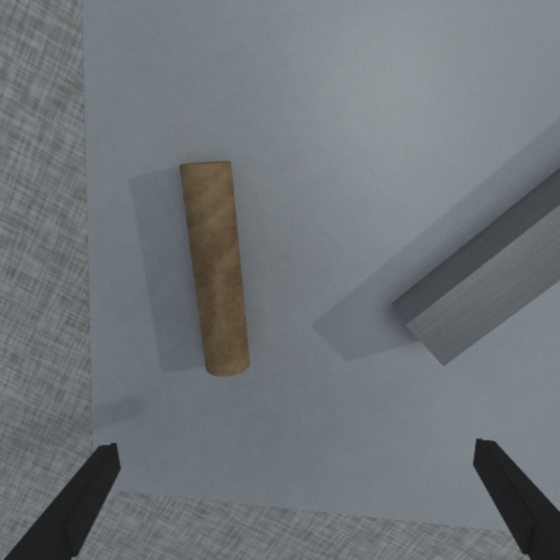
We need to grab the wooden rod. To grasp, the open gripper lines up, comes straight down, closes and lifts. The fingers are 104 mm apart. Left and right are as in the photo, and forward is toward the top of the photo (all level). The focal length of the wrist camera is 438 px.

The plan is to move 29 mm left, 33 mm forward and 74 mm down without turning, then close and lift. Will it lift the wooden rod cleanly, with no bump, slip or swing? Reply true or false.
true

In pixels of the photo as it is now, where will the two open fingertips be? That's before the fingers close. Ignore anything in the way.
(106, 274) and (347, 269)
